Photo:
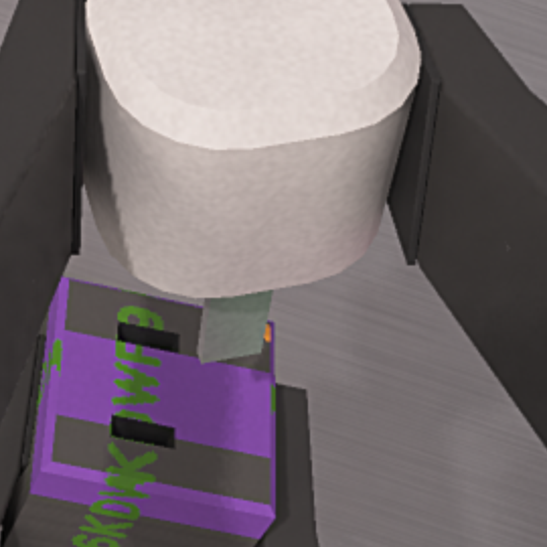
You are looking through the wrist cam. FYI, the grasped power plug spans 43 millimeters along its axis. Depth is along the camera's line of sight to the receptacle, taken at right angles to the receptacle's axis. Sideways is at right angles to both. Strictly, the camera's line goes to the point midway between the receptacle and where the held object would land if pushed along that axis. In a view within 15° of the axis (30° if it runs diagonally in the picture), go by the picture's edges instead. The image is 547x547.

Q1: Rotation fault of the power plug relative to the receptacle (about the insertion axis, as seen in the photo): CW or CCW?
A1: CCW
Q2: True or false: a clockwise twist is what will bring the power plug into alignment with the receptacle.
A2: True
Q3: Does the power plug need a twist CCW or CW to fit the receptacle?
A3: It needs a 17.4° twist CW.
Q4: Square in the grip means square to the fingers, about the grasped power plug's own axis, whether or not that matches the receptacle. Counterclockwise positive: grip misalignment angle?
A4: +13.9°
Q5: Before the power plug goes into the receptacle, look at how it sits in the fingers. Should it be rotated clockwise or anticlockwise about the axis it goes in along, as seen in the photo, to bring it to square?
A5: It should be rotated clockwise.
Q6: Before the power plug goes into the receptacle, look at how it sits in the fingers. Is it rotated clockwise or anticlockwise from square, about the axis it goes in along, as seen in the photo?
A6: It's rotated anticlockwise from square.
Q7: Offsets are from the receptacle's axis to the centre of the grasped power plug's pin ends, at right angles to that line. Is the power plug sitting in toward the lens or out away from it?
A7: in
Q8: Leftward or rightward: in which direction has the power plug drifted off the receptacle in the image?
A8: Rightward
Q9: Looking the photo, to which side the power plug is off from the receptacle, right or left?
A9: Right
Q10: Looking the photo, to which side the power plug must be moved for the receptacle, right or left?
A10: Left
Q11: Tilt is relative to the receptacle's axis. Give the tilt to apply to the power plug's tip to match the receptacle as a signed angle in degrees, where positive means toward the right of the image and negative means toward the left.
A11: -12.0°
